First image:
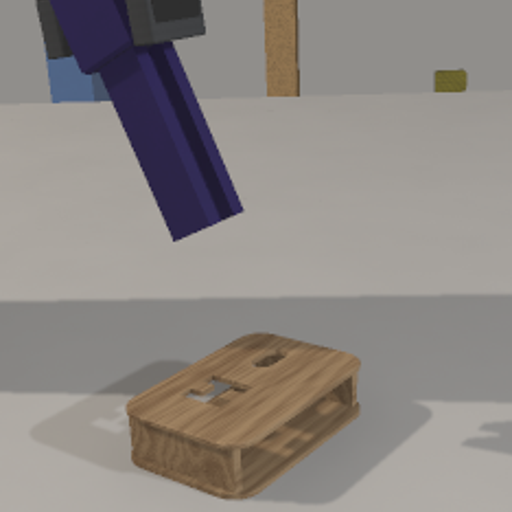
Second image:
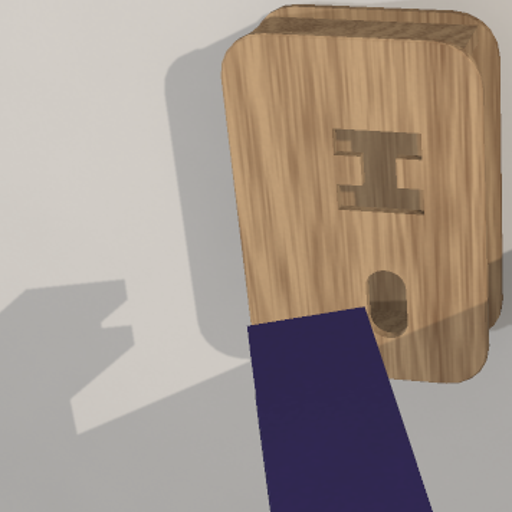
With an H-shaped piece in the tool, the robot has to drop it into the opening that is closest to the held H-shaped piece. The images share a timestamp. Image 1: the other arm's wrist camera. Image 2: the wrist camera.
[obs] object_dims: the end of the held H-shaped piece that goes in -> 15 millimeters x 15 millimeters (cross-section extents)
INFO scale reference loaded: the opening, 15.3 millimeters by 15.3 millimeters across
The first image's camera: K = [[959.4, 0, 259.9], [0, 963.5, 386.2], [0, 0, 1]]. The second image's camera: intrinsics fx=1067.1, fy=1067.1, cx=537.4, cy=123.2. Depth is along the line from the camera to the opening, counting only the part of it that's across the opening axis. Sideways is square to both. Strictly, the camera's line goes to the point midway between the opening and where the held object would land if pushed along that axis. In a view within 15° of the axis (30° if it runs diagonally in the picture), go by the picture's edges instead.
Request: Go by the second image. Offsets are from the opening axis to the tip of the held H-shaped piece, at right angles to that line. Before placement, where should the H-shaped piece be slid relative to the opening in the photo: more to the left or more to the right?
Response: It should be slid more to the left.

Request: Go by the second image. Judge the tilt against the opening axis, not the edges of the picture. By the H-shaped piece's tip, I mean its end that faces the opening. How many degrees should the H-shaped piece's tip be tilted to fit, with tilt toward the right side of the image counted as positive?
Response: 21.5°

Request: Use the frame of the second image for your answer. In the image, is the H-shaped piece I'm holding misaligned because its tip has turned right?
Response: No

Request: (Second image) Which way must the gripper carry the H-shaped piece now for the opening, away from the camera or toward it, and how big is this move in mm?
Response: Toward the camera, 3.2 mm.

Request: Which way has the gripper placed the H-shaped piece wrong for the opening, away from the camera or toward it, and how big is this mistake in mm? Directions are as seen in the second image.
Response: Away from the camera, 3.2 mm.

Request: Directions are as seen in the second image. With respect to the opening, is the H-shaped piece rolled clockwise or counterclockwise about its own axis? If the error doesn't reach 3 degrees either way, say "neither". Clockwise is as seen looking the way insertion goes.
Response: neither

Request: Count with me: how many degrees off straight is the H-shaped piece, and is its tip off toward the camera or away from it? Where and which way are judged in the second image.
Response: 14.4 degrees, away from the camera.

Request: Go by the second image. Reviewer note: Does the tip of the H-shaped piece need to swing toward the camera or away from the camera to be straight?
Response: The tip needs to swing 14.4° toward the camera.

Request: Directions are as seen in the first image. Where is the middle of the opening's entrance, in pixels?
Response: [216, 390]

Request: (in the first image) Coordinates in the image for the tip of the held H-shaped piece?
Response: [209, 226]

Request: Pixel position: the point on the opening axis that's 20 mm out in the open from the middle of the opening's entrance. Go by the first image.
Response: [212, 326]

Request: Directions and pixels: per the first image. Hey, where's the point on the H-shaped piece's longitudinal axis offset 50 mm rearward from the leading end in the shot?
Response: [132, 50]

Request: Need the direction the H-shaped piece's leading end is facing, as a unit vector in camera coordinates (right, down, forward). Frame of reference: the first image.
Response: [0.40, 0.90, 0.18]

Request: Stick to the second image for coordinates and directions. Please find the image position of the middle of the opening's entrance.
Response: [378, 172]

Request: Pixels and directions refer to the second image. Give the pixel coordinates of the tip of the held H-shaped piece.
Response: [311, 365]

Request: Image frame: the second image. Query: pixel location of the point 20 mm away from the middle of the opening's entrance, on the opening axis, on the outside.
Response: [343, 228]

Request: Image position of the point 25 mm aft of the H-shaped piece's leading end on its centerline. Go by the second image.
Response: [339, 490]

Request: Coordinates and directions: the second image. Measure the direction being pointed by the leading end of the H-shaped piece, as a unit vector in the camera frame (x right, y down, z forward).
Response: [-0.31, -0.35, 0.88]

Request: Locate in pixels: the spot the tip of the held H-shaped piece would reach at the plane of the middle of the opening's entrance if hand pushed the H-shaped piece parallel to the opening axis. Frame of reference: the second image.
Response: [399, 202]

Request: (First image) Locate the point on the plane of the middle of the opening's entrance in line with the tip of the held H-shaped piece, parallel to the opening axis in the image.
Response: [219, 380]

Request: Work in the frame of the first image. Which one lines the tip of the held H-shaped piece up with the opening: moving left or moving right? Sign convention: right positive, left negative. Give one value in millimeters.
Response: -1.0

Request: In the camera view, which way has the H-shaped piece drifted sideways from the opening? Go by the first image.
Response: To the right
